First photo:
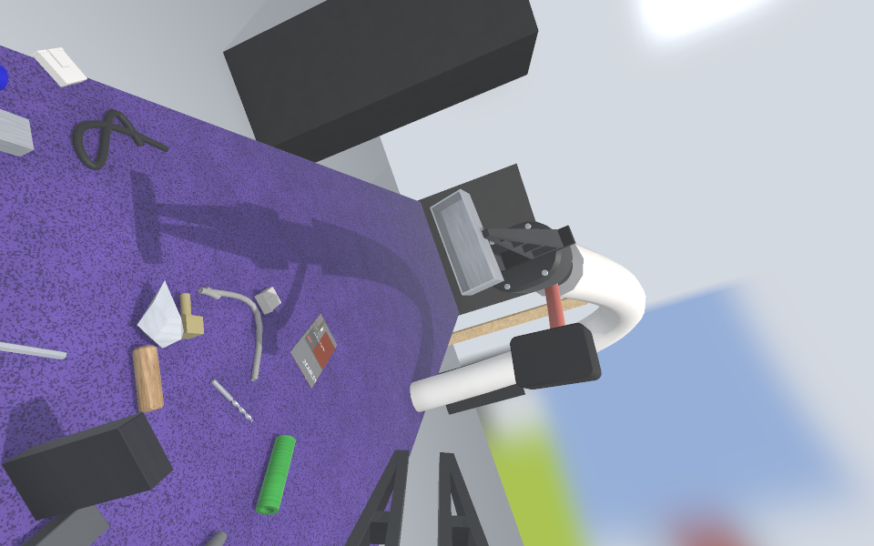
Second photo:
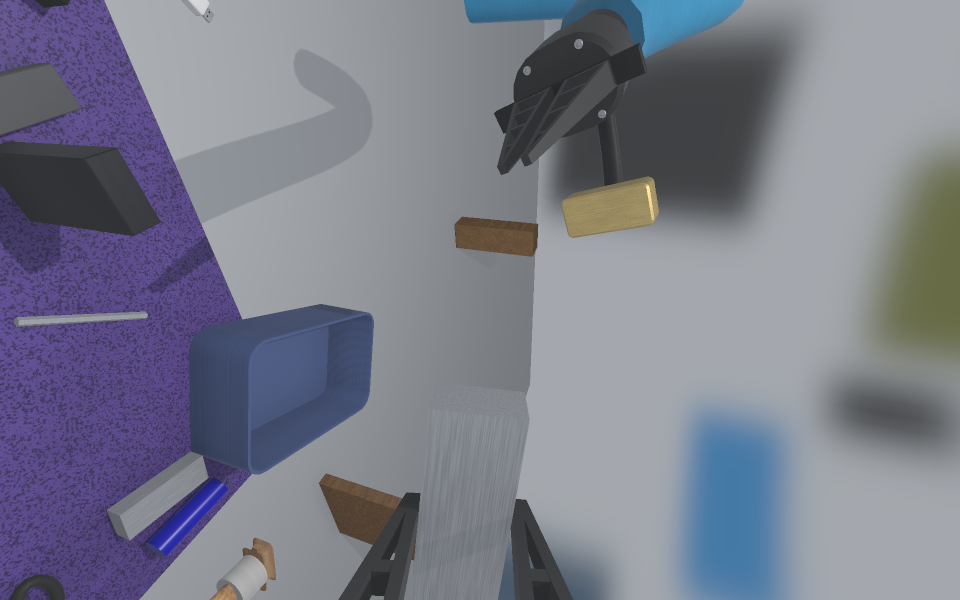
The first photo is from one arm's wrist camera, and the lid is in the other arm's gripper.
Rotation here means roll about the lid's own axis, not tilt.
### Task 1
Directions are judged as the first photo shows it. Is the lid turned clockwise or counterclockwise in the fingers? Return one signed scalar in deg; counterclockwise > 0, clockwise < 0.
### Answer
3

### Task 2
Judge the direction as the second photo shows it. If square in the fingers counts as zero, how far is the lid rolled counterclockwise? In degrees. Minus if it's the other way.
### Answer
-3

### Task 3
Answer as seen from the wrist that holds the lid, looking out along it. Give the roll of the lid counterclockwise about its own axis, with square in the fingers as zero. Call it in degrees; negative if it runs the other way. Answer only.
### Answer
-3

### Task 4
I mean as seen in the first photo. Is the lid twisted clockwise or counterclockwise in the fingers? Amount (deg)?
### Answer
Counterclockwise, 3°
